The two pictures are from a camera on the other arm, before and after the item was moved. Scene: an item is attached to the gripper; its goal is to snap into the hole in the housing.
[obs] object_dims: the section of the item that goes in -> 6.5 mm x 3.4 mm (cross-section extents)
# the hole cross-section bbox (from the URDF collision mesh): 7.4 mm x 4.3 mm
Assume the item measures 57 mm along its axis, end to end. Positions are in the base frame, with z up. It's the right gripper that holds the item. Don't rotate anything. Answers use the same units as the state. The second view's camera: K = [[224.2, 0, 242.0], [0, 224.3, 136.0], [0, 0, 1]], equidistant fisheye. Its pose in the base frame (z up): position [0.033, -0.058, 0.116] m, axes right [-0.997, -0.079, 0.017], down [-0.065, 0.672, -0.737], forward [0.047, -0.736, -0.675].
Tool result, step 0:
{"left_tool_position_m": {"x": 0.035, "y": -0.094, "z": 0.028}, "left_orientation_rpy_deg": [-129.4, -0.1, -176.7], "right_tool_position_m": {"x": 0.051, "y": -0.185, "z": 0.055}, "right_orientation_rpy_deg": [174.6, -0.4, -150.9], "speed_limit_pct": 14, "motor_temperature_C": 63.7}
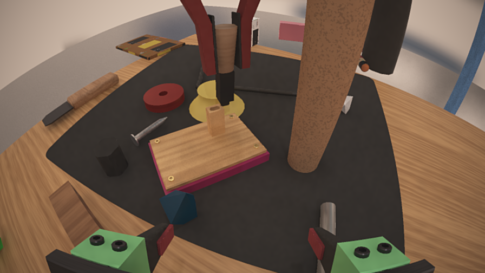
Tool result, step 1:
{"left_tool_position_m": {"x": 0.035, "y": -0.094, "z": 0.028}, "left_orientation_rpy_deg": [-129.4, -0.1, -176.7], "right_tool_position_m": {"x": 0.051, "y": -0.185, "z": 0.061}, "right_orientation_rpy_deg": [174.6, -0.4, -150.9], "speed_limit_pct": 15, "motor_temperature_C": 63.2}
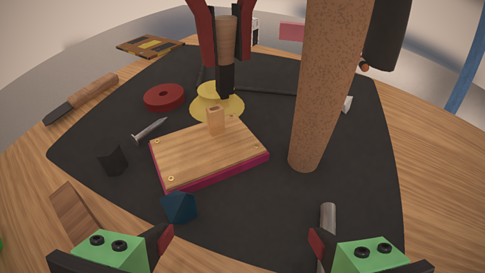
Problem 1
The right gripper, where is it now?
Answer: {"x": 0.051, "y": -0.185, "z": 0.061}
